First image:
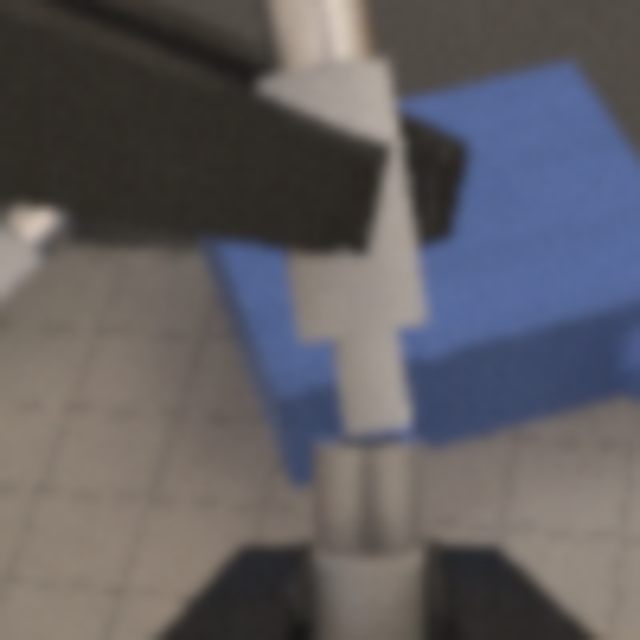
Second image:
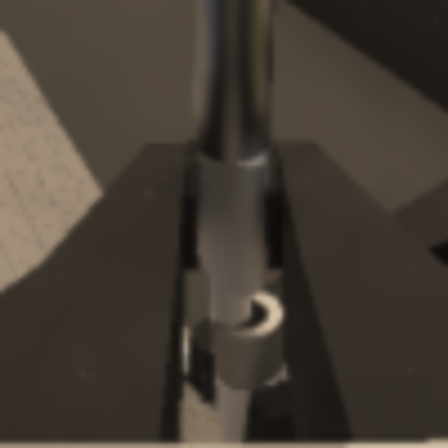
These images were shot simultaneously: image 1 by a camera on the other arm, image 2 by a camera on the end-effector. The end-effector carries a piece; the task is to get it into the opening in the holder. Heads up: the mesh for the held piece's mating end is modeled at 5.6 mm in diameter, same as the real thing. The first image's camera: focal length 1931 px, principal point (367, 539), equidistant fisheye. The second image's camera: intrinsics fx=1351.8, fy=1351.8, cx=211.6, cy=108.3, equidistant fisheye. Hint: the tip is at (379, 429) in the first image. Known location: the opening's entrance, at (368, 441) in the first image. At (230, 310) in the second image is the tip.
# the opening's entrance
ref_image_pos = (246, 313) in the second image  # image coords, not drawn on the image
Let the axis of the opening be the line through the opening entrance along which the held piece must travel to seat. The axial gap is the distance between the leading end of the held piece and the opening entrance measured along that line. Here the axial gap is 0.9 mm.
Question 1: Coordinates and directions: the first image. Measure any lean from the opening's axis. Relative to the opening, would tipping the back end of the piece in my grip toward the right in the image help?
Yes
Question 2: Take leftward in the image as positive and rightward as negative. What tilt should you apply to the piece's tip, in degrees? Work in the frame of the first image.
9°
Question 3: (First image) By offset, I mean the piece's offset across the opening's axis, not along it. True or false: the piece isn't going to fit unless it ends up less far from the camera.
True
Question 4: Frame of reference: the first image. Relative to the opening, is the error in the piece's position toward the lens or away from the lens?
Away from the lens
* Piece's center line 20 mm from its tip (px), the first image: (342, 202)
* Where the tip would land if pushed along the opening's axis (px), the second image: (231, 315)
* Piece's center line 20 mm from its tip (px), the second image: (231, 206)
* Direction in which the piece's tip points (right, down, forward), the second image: [0.00, 0.75, 0.66]
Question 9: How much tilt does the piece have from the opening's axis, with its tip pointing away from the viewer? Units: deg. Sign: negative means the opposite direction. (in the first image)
-2
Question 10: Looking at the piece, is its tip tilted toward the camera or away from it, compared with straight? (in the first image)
toward
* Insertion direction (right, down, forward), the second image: [0.06, 0.84, 0.54]
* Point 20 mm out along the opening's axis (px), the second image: (240, 194)
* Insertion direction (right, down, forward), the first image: [0.00, 0.99, 0.15]
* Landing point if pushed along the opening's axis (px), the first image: (379, 438)
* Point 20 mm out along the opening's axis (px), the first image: (367, 208)
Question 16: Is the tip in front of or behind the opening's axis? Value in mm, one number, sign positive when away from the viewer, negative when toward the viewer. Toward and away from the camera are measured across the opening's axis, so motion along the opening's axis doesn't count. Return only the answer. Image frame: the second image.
-0.2
